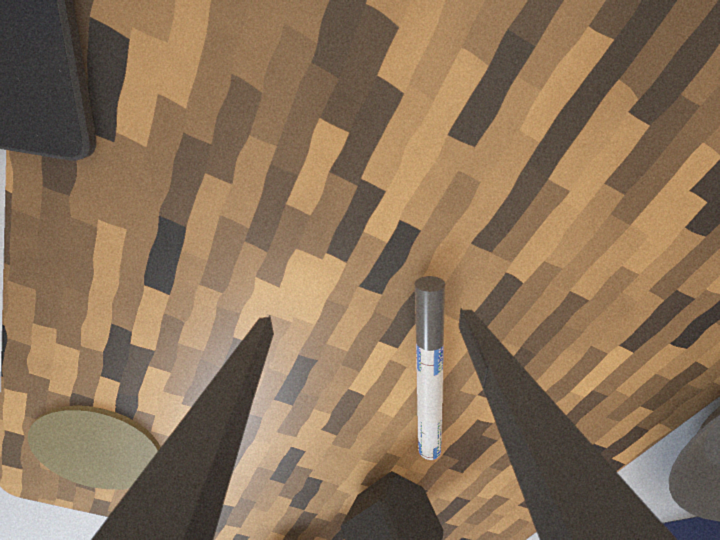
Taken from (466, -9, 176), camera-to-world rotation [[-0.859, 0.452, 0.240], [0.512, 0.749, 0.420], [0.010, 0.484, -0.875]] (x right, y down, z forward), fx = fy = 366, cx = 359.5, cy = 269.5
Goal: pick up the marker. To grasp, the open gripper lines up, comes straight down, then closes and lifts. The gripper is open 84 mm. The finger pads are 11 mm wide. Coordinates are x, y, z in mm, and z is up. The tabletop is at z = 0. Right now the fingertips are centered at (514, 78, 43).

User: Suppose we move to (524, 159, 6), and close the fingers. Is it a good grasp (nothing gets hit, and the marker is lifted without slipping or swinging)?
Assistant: Yes.
